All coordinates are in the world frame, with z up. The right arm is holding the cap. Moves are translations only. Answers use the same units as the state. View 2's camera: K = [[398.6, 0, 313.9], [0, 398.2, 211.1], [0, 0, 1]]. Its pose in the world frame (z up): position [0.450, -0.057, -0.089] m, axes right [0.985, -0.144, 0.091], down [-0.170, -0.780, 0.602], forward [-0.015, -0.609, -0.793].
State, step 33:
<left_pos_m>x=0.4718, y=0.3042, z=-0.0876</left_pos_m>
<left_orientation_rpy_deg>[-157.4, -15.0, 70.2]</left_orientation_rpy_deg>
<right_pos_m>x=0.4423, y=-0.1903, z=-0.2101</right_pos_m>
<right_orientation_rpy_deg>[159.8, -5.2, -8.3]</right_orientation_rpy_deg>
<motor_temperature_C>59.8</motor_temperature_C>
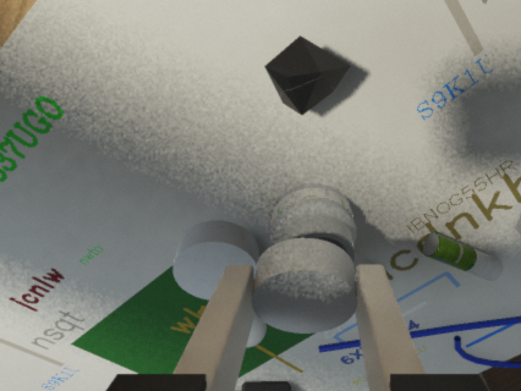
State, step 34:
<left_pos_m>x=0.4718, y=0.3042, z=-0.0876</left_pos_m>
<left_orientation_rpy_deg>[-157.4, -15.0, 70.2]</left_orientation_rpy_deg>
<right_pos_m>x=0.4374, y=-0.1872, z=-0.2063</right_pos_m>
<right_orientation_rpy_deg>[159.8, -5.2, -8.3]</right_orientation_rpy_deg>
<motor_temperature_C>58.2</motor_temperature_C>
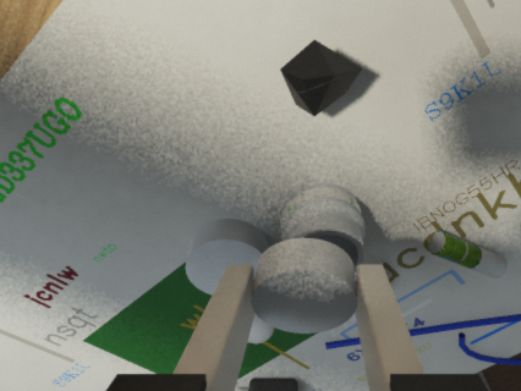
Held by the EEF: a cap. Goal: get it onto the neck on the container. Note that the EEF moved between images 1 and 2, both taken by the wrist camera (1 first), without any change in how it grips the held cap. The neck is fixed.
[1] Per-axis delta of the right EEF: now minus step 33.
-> x=-0.0049, y=0.0031, z=0.0038

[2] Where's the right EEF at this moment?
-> x=0.4374, y=-0.1872, z=-0.2063

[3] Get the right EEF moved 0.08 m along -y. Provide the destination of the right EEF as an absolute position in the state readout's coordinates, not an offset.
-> x=0.4374, y=-0.2672, z=-0.2063
